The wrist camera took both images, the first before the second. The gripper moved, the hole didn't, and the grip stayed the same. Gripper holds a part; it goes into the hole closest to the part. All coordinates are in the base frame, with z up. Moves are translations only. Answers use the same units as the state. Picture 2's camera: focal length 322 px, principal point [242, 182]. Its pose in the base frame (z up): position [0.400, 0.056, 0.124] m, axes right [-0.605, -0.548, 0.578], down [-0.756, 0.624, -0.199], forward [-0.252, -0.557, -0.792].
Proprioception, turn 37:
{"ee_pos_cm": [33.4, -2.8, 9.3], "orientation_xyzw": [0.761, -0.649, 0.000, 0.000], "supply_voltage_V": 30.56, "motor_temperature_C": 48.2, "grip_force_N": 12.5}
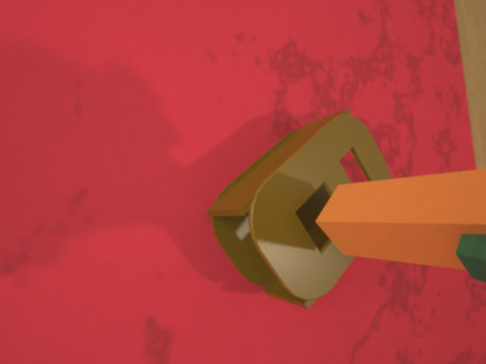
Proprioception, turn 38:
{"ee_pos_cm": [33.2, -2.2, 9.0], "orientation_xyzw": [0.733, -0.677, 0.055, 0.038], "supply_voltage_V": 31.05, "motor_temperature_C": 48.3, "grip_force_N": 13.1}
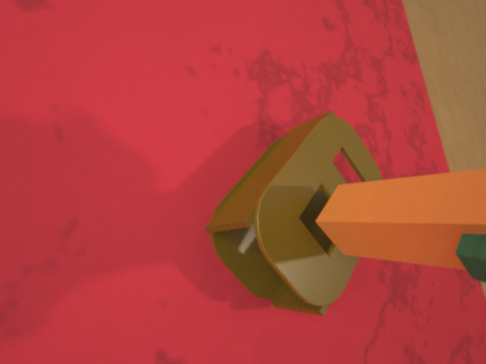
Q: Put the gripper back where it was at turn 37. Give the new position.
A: [33.4, -2.8, 9.3]

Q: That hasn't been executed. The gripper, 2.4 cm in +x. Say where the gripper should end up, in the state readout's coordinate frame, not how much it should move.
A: [35.6, -2.2, 9.0]

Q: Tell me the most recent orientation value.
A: [0.733, -0.677, 0.055, 0.038]
